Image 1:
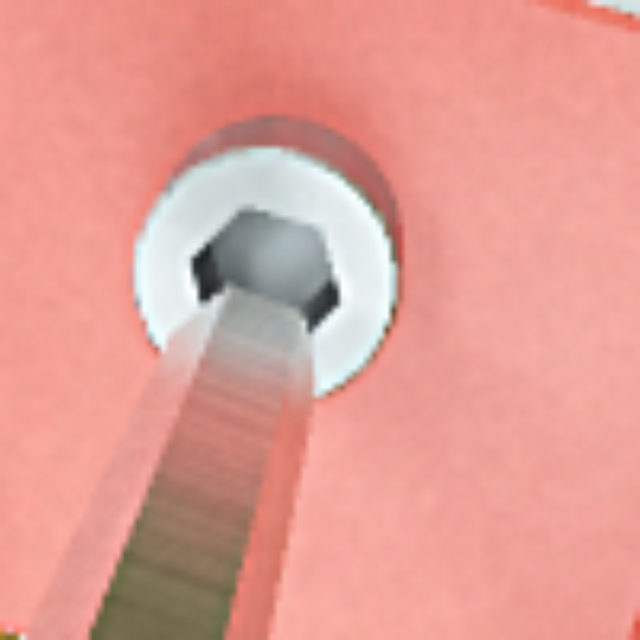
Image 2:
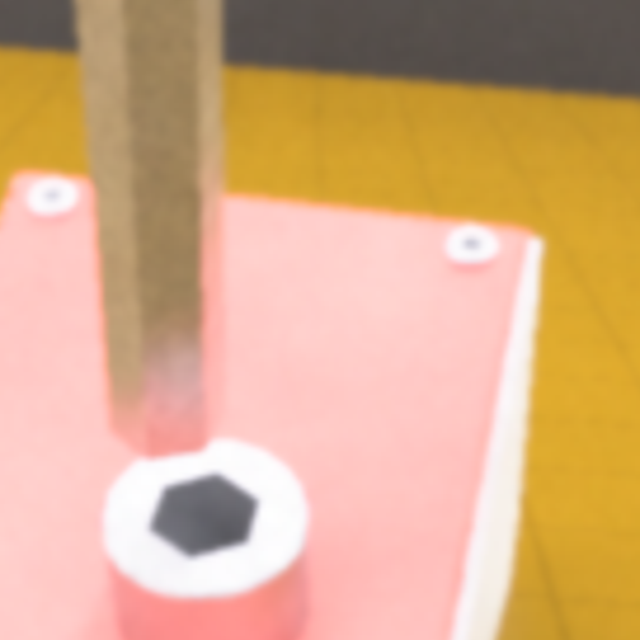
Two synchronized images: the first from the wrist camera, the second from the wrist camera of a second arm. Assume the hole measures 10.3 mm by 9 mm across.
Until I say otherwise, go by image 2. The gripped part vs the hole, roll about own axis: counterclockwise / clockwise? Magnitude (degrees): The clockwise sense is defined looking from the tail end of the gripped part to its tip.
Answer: 5 degrees clockwise

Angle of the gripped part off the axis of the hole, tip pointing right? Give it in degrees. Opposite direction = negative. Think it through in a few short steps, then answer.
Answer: Tip at [168, 426]
30 mm back along its center line: [155, 134]
If it were straight, that would be at [136, 134]
The difference has a component of 18.1 px right
At about 14.28 px/mm, that's 18.1 / 14.28 = 1.3 mm
Its tail end leans asin(1.3 / 30) = 2° that way, so its tip points left
Answer: -2

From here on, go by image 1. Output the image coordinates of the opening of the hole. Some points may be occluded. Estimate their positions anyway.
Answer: [265, 282]

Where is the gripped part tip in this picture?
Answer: [244, 358]

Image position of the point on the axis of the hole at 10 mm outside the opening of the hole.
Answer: [254, 319]

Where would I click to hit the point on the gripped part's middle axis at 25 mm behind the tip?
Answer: [210, 463]

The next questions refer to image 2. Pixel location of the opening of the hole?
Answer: [204, 514]

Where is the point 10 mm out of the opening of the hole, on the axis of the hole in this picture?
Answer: [197, 434]

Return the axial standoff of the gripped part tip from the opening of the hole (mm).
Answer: 10.6

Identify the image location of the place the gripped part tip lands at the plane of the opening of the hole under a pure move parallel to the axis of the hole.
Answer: [177, 510]

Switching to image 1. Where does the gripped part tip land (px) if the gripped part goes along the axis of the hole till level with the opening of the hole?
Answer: [256, 316]

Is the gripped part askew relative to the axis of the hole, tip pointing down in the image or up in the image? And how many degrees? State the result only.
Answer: 2 degrees down

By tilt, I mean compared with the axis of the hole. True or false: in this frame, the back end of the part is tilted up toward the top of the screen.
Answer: True
